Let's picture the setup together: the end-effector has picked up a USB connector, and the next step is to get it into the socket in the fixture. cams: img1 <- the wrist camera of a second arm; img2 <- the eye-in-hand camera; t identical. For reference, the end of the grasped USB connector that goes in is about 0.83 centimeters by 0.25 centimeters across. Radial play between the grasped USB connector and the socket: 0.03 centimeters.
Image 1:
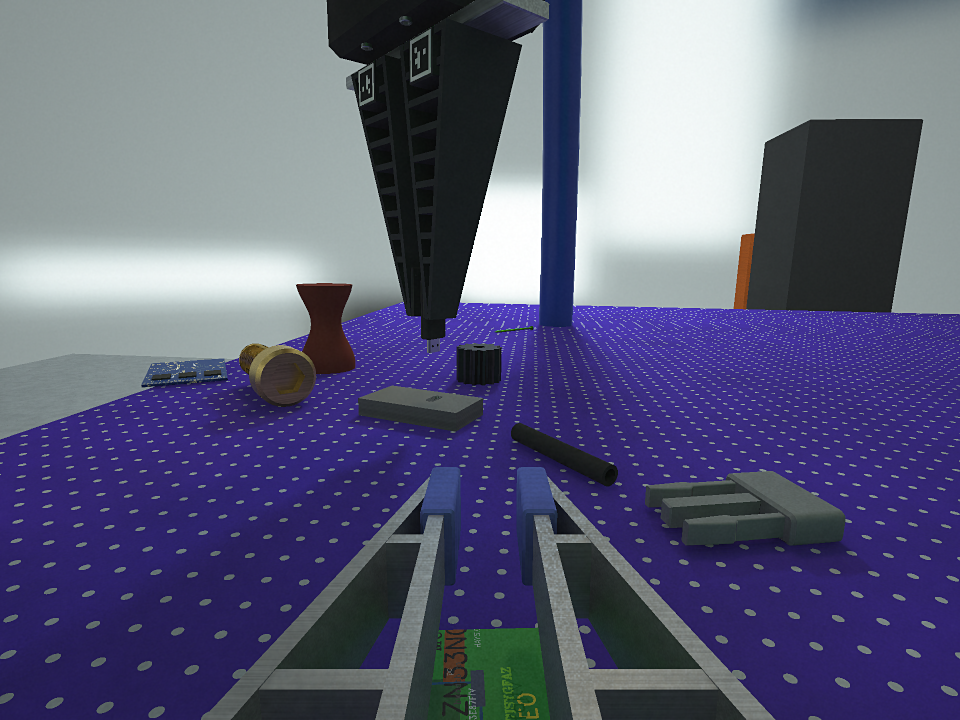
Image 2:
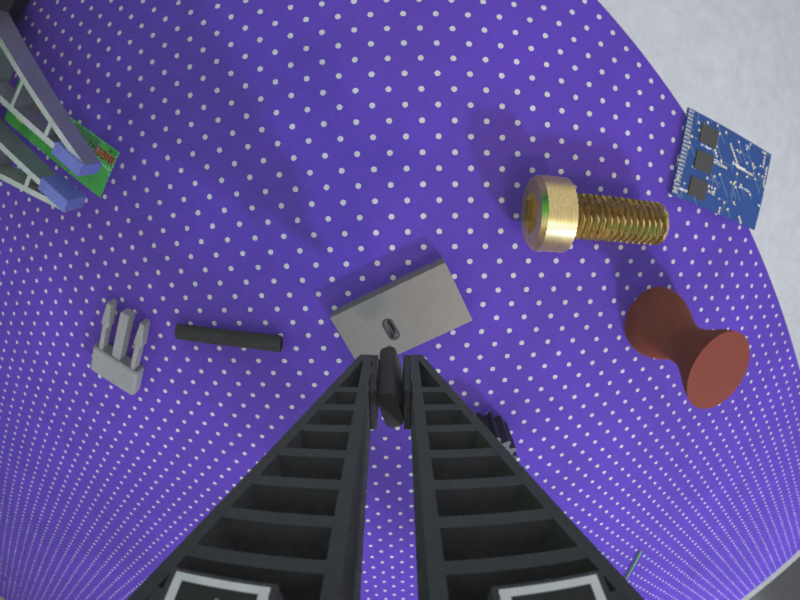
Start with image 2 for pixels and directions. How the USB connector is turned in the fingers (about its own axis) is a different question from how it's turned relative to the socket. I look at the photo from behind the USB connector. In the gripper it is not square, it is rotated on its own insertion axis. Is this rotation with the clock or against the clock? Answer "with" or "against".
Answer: against

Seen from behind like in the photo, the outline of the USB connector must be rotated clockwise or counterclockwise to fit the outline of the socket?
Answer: counterclockwise

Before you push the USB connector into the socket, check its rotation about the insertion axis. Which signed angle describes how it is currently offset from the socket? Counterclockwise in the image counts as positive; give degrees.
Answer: -11.3°
